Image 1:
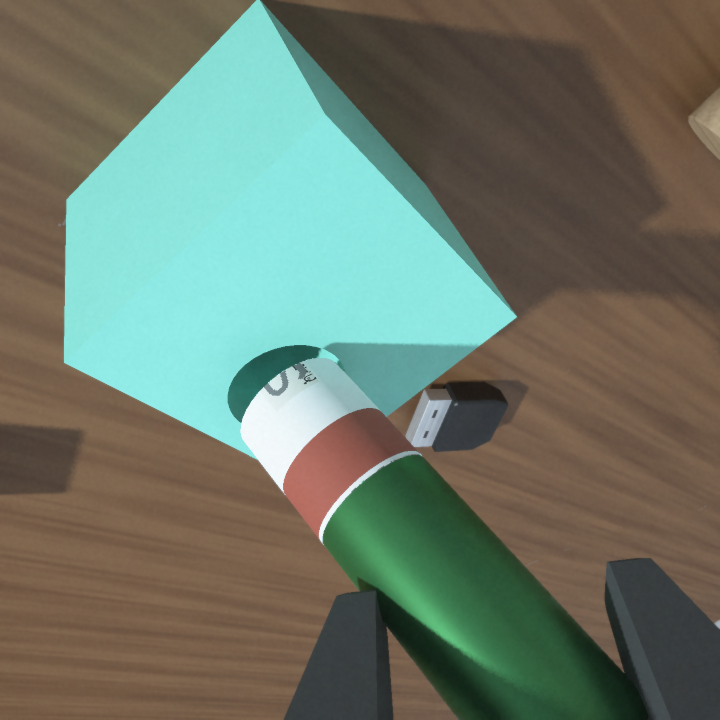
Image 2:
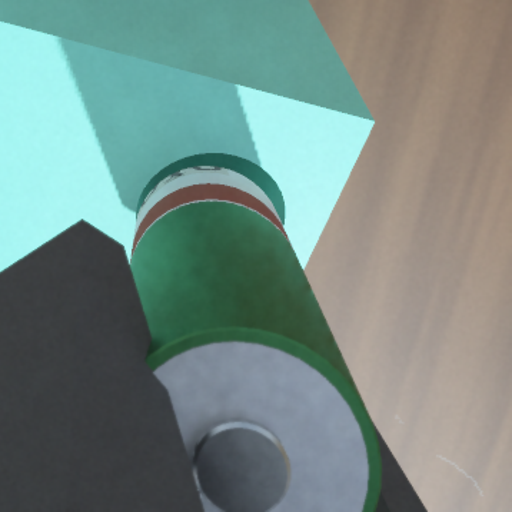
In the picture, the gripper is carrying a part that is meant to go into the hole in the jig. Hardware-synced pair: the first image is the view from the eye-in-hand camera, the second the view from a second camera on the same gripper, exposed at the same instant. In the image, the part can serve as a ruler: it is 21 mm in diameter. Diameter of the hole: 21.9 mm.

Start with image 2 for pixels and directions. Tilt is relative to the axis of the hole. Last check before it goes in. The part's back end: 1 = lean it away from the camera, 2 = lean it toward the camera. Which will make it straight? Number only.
1
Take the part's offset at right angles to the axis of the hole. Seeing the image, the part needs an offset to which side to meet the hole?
The right
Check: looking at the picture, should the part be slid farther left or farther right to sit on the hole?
Farther right
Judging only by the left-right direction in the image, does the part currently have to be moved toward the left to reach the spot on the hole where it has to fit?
No
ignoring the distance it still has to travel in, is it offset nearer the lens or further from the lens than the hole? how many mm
further from the lens, 1 mm
